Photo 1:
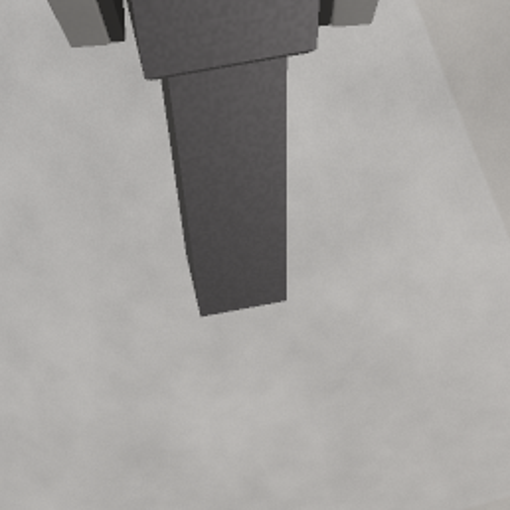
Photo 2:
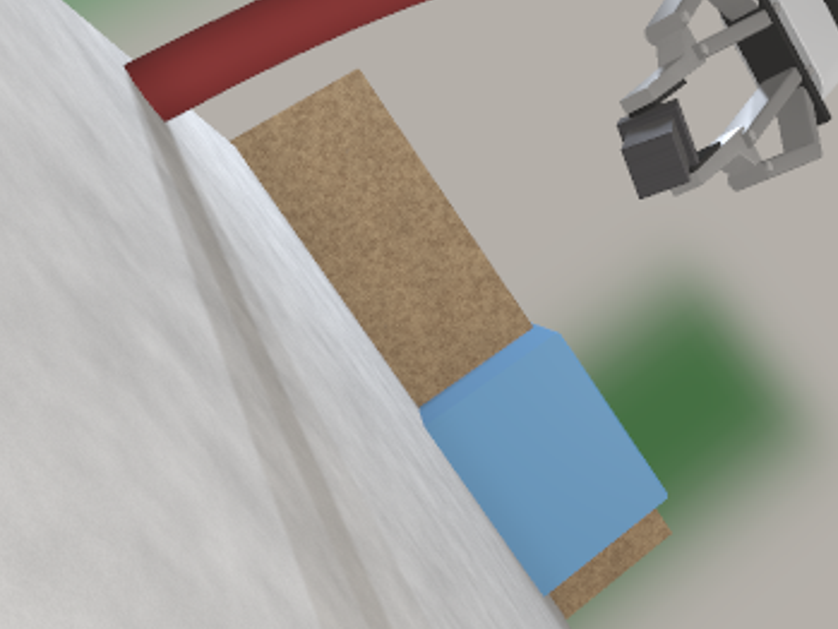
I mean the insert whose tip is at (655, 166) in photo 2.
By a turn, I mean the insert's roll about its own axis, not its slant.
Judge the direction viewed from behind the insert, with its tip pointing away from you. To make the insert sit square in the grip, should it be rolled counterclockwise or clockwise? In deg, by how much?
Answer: 10 deg clockwise
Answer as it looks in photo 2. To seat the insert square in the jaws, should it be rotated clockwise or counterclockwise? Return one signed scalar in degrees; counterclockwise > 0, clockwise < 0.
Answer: 10
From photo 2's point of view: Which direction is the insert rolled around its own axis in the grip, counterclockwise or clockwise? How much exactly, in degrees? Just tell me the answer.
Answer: 10 deg clockwise
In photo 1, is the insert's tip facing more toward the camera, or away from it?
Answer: Away
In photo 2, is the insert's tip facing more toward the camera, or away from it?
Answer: Toward
